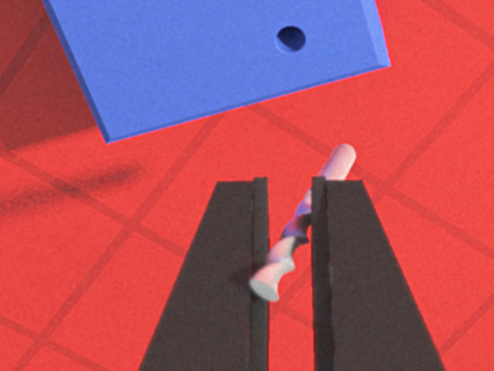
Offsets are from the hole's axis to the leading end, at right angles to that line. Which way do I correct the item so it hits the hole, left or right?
left
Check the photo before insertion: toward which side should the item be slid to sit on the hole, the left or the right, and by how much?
The left, 6.0 mm
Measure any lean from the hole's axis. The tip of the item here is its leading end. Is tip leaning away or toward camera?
away
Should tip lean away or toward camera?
toward
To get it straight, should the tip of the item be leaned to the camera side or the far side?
Lean it 17° to the camera side.
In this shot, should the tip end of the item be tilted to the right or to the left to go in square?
It should be tilted to the left.
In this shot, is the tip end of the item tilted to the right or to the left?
It's tilted to the right.
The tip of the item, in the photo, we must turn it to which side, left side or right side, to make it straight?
left
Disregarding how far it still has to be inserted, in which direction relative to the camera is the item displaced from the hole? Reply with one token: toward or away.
away
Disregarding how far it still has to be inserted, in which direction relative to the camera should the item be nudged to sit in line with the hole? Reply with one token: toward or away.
toward
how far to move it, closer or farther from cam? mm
closer, 13.7 mm
